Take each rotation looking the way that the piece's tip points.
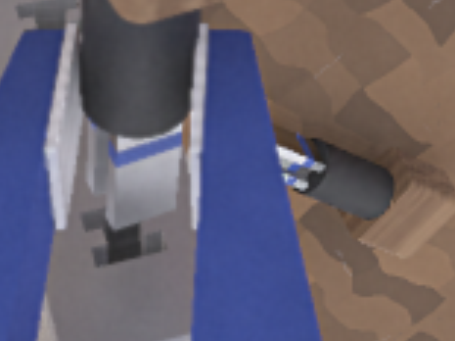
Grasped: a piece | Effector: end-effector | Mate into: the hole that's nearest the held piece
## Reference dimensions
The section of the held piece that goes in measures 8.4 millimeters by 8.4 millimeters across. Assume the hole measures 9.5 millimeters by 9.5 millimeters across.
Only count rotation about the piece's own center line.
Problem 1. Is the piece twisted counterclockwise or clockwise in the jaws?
counterclockwise
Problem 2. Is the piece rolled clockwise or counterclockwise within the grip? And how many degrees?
counterclockwise, 28 degrees
